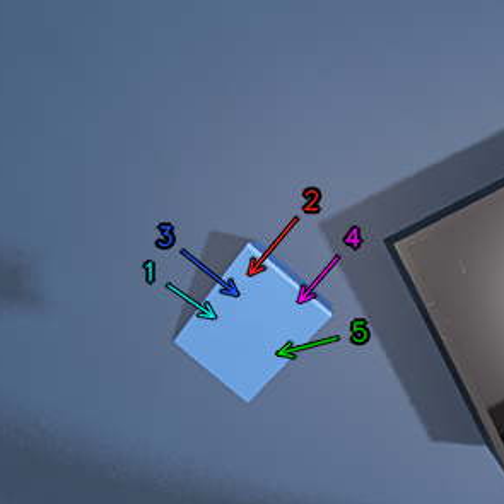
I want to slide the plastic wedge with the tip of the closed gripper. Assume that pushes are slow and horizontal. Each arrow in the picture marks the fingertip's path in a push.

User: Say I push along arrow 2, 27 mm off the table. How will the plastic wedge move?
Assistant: It slides, and turns counterclockwise by about 20° (seen from above).
